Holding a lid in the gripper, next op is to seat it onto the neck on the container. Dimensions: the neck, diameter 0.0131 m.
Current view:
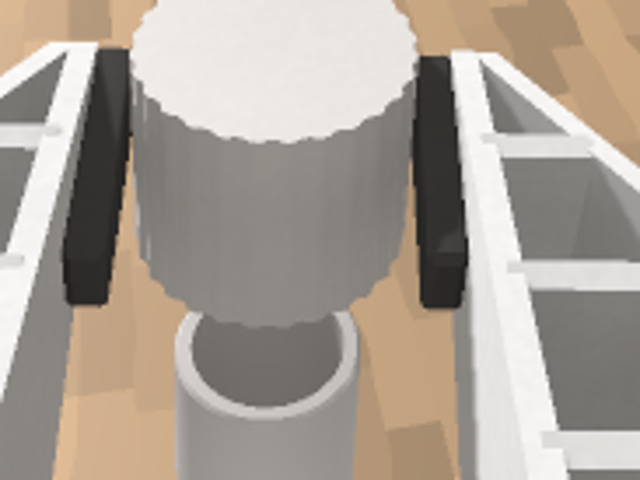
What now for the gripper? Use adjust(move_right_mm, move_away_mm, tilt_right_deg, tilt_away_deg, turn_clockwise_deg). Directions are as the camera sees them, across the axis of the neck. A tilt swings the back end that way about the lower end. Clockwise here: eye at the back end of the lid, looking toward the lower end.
adjust(0.0, -0.3, 0, 0, 0)
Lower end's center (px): (271, 222)
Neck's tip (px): (268, 343)
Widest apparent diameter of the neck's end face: 187 px
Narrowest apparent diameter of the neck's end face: 149 px
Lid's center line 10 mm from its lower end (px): (274, 104)
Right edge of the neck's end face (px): (361, 342)
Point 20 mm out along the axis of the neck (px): (273, 119)
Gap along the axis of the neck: 11 mm
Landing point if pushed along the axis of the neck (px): (268, 339)
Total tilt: 0 deg
